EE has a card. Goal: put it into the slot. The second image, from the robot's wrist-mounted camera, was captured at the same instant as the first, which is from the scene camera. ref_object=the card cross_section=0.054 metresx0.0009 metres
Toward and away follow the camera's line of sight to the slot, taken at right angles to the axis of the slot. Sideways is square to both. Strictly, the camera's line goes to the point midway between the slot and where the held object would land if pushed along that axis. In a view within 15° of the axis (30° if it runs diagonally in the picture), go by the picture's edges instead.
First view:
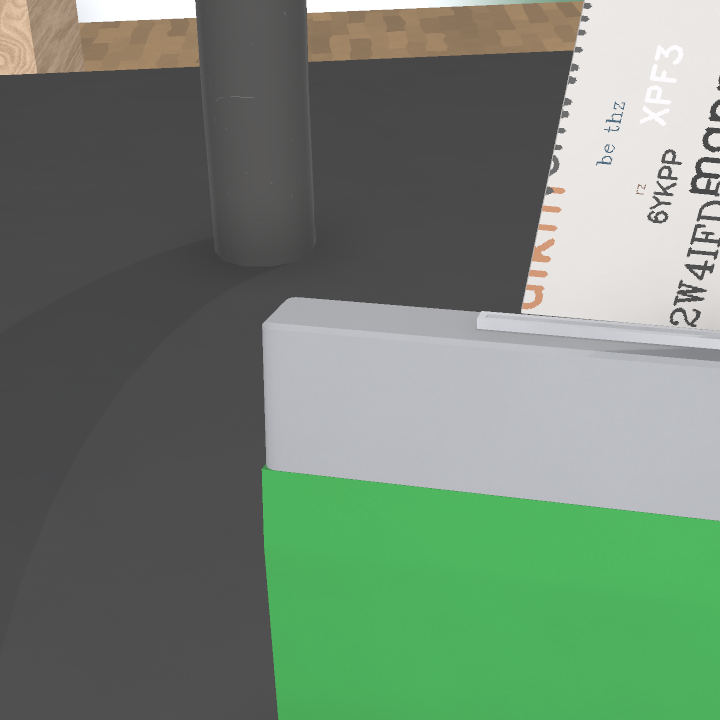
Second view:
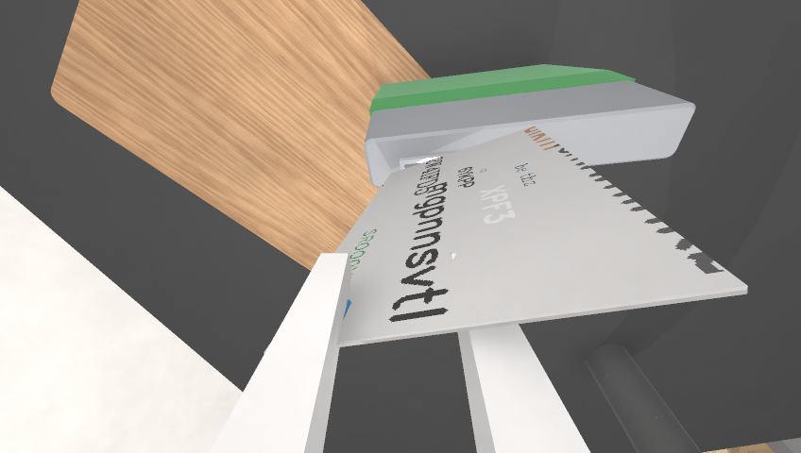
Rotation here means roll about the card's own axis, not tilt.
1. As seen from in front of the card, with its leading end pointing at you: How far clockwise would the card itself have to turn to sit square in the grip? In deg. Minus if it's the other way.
-21.5

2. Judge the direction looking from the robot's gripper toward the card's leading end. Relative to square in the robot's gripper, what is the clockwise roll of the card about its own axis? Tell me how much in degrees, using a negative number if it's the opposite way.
-21.5

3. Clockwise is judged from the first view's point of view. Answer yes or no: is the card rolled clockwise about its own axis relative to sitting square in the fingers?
No

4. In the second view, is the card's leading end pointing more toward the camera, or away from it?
Away

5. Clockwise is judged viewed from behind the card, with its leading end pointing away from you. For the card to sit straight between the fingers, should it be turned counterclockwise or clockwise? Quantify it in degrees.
21.5° clockwise
